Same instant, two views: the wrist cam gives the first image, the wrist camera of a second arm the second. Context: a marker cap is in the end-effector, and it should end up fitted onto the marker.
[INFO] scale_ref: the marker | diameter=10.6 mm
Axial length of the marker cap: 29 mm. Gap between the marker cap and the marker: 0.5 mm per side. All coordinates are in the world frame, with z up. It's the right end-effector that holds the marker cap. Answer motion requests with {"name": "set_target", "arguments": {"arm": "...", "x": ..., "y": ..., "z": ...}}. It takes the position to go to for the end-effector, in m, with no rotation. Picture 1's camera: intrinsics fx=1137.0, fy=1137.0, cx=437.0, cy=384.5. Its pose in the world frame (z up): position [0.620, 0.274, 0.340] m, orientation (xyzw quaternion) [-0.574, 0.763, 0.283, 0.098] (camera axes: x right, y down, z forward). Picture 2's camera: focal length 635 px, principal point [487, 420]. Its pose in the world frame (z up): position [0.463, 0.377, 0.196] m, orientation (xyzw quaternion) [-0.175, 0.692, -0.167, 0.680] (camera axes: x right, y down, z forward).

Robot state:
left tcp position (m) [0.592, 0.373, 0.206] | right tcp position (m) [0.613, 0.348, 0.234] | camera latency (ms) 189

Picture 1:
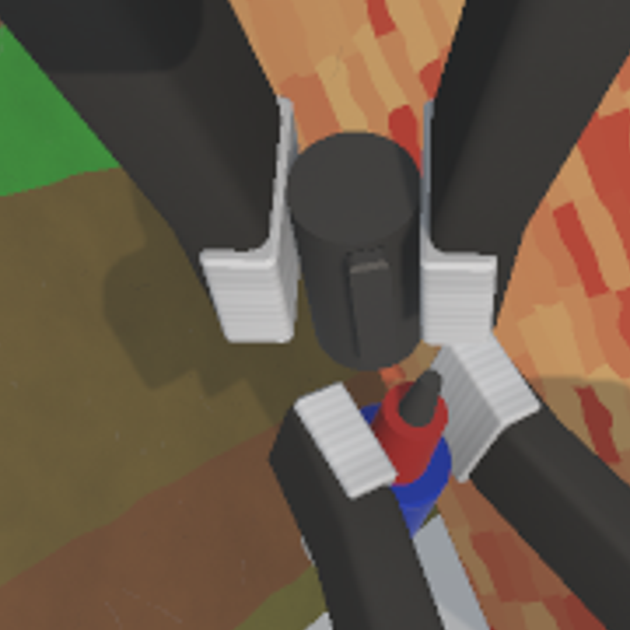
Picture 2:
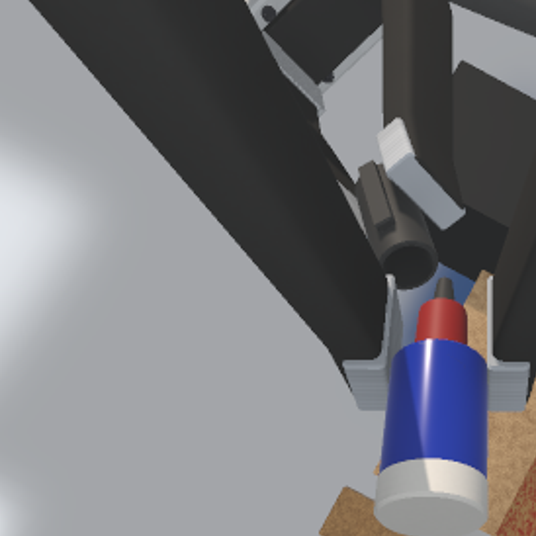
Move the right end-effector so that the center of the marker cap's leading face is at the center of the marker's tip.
{"name": "set_target", "arguments": {"arm": "right", "x": 0.602, "y": 0.349, "z": 0.224}}
